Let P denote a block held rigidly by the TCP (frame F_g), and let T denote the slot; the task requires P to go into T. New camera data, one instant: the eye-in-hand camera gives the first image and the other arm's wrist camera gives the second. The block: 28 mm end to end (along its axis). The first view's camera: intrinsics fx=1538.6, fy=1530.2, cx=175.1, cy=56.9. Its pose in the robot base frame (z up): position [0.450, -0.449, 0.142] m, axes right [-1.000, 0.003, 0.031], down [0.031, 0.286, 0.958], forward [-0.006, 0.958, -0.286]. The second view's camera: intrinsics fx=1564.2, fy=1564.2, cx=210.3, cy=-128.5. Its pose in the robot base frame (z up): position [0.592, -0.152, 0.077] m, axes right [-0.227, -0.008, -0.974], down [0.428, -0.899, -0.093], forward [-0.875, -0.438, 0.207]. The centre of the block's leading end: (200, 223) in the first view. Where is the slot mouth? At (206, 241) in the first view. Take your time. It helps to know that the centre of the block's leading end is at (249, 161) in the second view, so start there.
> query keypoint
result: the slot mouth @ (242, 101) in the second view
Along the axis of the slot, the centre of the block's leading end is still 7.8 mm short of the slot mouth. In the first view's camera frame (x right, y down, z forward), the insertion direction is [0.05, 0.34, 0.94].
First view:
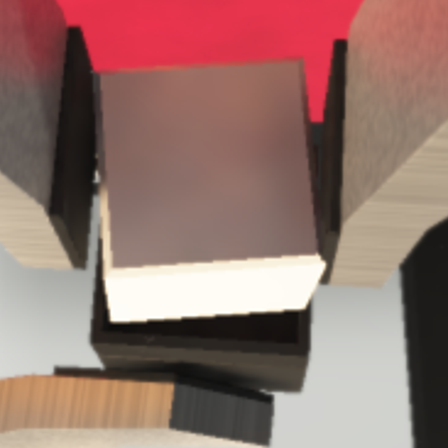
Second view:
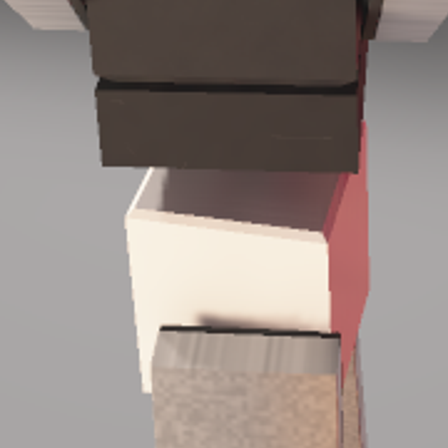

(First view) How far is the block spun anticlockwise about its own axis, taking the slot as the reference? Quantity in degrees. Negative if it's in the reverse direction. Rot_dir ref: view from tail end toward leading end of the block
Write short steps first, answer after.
Across its leading end, its midline runs from (113, 229) to (287, 217)
Matched to the slot, that would run from (113, 216) to (287, 229)
So it's rolled about 8° anticlockwise
Answer: 8
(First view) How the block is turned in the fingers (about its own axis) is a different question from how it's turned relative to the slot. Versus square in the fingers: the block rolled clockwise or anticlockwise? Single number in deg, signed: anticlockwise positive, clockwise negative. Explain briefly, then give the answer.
Across its leading end, its midline runs from (113, 229) to (287, 217)
Square in the fingers, that would run from (113, 216) to (287, 229)
So it's rolled about 8° anticlockwise
Answer: 8
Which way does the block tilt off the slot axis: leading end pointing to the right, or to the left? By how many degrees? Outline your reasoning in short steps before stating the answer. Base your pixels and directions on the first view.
Leading end at (200, 223)
20 mm back along its center line: (204, 181)
If it were straight, that would be at (194, 180)
The difference has a component of 10.0 px to the right
At about 9.04 px/mm, that's 10.0 / 9.04 = 1.1 mm
Its tail end leans asin(1.1 / 20) = 3° that way, so its leading end points to the left
Answer: left, 3°
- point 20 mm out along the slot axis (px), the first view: (201, 202)
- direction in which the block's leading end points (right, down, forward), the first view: [-0.01, 0.33, 0.94]
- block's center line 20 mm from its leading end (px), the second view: (257, 295)
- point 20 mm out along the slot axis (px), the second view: (250, 246)
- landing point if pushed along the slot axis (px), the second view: (247, 104)
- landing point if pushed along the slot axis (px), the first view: (202, 237)
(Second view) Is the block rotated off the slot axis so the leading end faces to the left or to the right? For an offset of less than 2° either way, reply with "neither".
neither
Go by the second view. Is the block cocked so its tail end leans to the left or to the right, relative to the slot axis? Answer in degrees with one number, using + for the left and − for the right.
0
